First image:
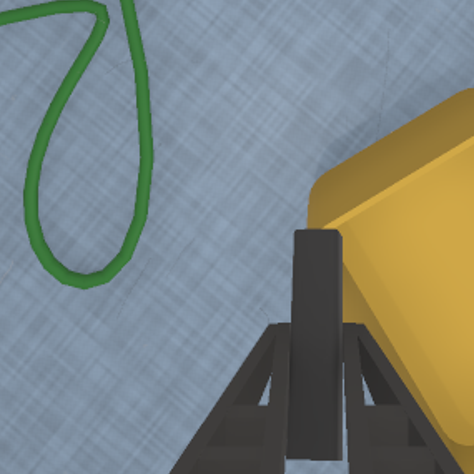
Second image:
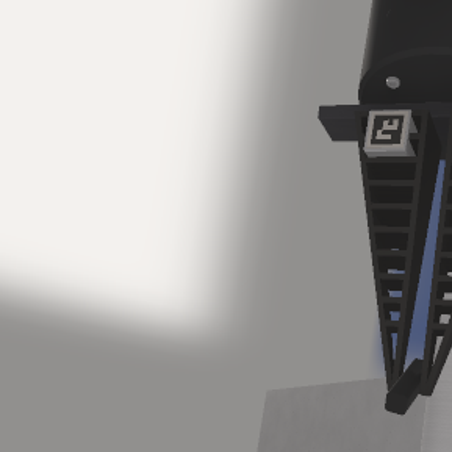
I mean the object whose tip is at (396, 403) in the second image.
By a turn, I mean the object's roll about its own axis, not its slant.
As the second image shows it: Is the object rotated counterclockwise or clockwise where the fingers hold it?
clockwise
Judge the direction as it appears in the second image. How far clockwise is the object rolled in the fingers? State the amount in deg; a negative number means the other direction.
11
